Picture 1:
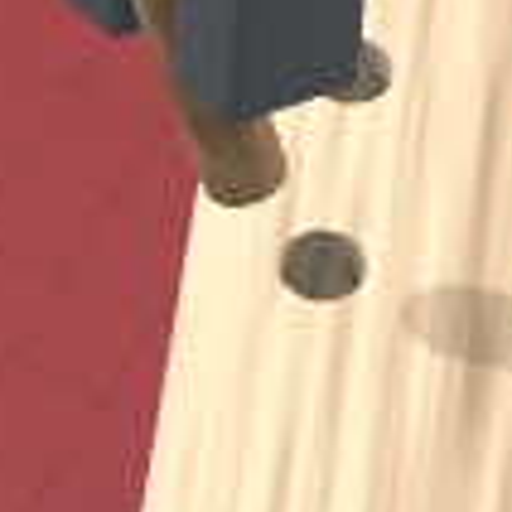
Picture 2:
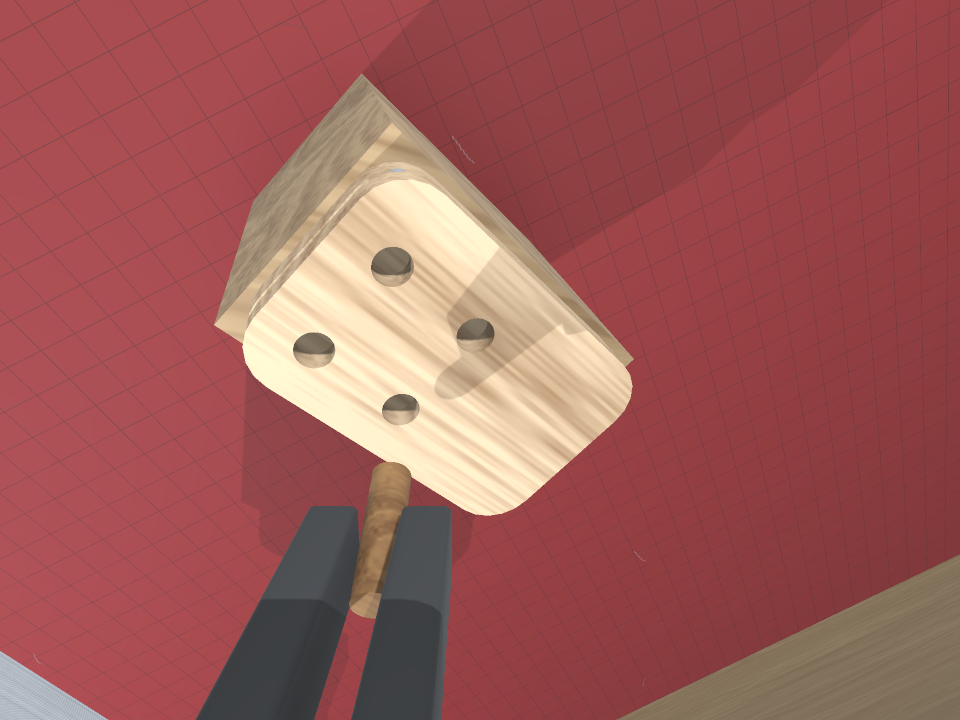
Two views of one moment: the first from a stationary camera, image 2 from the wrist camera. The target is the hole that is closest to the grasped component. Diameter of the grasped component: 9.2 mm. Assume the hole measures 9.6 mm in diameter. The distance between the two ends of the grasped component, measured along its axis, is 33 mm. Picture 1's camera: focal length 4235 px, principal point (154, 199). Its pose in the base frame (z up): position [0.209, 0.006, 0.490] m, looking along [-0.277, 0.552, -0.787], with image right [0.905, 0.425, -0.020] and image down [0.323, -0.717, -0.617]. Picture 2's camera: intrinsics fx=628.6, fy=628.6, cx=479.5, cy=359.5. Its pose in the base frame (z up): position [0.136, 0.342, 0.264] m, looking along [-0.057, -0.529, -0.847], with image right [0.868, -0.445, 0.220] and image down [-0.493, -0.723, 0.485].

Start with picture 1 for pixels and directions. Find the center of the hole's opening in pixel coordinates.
(322, 265)
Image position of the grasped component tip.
(245, 174)
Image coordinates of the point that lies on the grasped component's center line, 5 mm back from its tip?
(233, 141)
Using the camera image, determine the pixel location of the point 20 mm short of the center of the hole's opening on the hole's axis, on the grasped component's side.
(324, 147)
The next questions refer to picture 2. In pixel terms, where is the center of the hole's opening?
(400, 409)
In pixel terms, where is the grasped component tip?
(391, 475)
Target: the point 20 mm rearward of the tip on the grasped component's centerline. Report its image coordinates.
(381, 546)
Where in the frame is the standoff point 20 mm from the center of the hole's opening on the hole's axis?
(410, 458)
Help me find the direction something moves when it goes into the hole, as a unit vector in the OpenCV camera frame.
[-0.22, -0.48, 0.85]
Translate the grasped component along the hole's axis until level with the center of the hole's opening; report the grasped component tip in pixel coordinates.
(385, 434)
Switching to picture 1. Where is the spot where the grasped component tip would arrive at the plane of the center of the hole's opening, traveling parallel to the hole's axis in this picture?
(245, 271)
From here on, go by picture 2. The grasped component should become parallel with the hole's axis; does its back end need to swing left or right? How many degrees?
right, 13 degrees
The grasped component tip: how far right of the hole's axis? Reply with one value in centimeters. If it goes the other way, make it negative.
-0.50
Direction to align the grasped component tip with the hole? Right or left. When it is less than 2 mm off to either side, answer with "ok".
right
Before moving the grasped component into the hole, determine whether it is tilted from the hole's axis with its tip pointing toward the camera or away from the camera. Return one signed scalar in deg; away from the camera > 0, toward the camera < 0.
-7
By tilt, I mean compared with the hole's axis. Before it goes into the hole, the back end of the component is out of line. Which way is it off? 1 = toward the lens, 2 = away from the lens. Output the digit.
2
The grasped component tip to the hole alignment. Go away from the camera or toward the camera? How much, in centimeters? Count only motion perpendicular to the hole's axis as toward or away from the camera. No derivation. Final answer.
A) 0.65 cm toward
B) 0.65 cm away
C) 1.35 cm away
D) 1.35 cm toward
A
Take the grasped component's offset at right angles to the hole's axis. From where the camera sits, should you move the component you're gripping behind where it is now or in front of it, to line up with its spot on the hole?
In front
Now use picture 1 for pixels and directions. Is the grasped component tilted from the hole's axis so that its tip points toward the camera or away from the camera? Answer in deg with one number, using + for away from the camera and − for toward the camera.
-5
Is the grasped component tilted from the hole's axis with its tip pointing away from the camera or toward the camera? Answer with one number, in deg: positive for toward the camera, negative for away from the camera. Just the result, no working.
5
